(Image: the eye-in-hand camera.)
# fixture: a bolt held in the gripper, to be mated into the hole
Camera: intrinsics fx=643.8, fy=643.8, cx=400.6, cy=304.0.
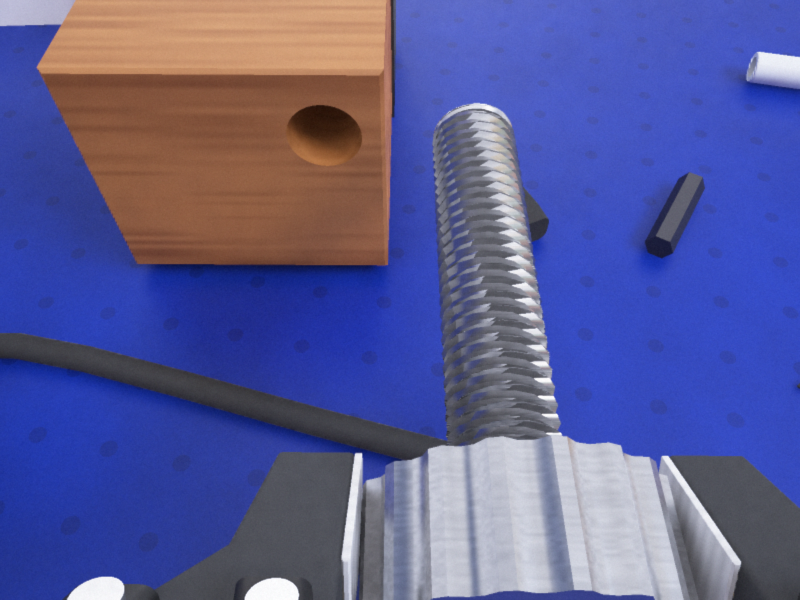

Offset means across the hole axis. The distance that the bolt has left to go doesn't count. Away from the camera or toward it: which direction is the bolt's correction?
Away from the camera.
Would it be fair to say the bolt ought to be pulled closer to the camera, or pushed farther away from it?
pushed
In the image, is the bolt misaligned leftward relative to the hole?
No
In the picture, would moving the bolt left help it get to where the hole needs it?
Yes
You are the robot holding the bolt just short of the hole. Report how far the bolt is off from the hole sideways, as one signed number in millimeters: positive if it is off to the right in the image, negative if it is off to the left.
+31.0 mm
